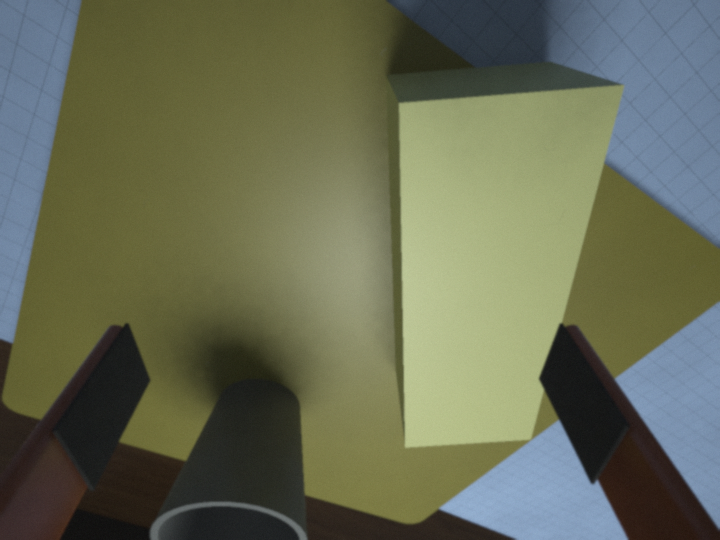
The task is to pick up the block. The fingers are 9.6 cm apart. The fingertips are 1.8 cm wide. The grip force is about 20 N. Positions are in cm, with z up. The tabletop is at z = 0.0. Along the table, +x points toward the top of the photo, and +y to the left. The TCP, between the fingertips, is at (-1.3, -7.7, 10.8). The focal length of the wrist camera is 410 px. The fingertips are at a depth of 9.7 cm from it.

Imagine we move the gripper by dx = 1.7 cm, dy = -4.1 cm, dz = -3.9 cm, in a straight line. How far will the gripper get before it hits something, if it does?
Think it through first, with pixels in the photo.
Path of the gripper's tip: (347, 352) to (487, 212)
Height above the table: 10.8 cm to 6.8 cm
Nothing is in the way.
Answer: All the way
